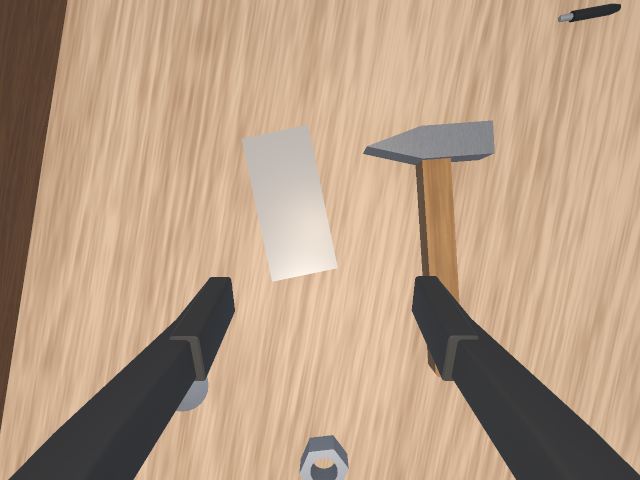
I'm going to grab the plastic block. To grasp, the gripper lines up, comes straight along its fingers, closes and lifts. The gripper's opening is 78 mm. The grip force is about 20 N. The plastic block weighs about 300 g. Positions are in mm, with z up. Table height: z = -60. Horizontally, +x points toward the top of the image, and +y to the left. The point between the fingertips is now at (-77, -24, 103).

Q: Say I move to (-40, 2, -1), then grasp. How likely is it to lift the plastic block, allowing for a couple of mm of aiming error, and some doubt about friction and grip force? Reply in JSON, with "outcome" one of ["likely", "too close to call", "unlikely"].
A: {"outcome": "likely"}
